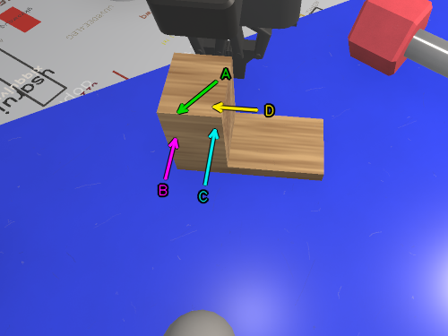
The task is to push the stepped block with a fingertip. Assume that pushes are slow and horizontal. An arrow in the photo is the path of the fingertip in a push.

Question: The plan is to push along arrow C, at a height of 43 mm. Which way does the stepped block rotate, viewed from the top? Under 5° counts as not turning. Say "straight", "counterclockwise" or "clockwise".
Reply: straight
